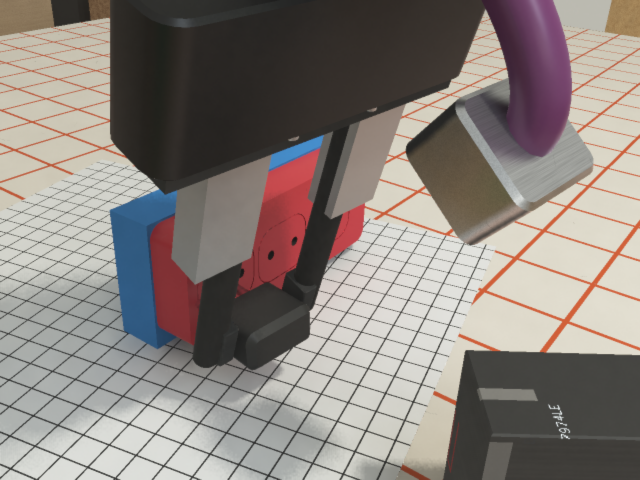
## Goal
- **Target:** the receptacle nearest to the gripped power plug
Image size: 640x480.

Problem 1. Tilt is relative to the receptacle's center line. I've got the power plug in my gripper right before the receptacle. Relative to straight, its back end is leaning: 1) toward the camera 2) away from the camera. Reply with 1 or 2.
1

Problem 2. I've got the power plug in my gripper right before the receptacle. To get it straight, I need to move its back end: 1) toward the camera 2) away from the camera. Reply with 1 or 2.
2

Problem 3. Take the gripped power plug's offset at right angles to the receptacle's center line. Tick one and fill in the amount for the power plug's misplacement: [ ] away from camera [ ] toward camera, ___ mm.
Toward camera, 6.5 mm

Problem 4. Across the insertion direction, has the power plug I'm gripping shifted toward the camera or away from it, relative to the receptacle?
It has shifted toward the camera.

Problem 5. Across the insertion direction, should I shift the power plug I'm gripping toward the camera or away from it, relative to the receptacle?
I should shift it away from the camera.

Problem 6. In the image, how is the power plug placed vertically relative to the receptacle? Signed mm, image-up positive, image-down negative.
-7.4 mm

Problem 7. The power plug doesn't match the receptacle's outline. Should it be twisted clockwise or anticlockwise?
clockwise

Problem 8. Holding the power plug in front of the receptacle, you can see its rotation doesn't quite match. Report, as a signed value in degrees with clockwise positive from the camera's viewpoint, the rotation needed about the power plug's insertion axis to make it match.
+4 degrees

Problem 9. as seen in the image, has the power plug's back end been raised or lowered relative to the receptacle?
it's been lowered.

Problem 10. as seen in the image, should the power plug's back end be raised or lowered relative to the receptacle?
it should be raised.

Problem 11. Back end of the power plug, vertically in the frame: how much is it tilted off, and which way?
6°, down
